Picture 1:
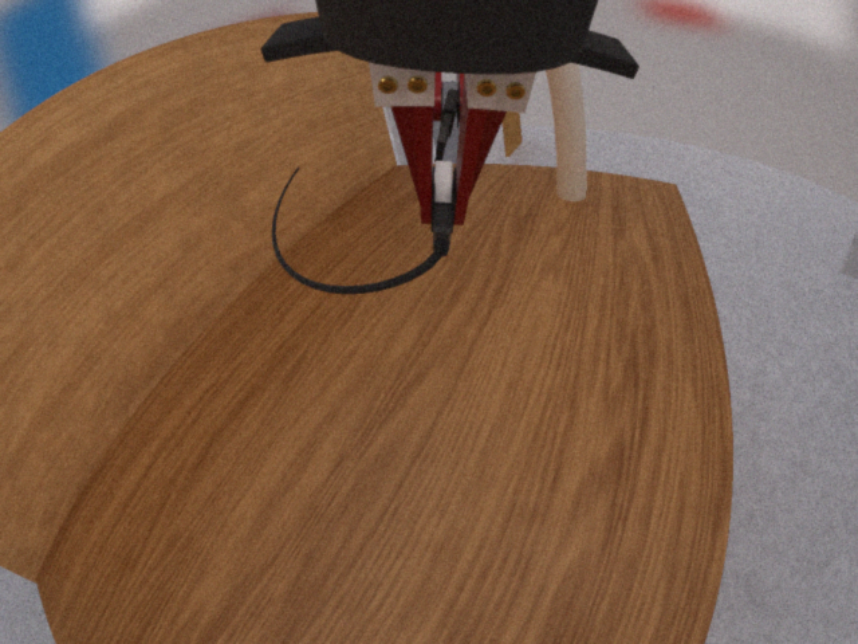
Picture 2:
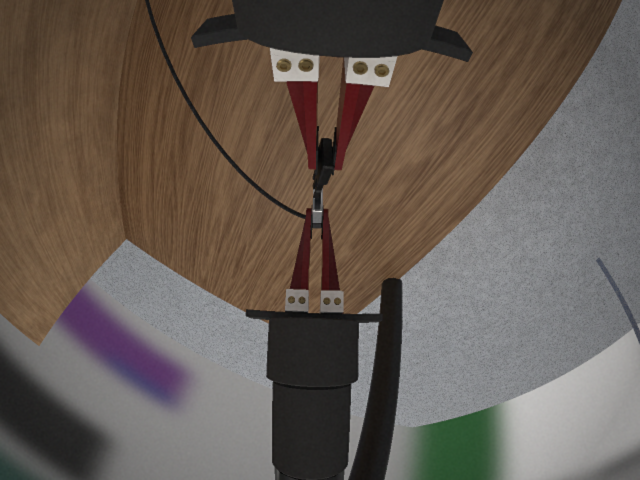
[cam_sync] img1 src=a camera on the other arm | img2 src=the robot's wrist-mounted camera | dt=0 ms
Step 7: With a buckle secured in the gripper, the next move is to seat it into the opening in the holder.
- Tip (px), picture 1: [439, 152]
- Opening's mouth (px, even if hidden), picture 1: [442, 175]
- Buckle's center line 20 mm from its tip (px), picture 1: [445, 129]
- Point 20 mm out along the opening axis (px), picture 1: [443, 148]
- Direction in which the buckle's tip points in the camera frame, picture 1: [-0.19, 0.96, -0.23]
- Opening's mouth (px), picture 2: [317, 197]
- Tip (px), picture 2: [315, 187]
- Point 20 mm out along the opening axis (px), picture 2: [318, 185]
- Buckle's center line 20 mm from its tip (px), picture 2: [320, 174]
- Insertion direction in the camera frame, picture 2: [-0.02, 0.31, 0.95]
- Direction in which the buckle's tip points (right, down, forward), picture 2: [-0.18, 0.31, 0.93]
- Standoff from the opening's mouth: 16.7 mm
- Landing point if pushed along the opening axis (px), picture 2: [315, 197]
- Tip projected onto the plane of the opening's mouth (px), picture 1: [438, 175]
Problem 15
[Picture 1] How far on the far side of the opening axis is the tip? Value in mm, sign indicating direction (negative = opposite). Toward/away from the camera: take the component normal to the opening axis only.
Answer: +0.1
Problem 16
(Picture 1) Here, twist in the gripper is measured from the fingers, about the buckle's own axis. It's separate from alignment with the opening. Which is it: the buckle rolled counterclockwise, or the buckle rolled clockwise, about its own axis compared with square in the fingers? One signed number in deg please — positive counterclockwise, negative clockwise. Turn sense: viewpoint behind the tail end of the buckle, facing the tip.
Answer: +4
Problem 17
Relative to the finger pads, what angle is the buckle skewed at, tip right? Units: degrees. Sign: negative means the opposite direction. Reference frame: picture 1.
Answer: -9
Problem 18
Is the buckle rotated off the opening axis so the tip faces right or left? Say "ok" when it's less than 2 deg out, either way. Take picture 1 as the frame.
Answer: Left
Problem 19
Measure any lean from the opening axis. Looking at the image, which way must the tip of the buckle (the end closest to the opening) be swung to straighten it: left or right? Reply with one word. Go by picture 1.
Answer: right
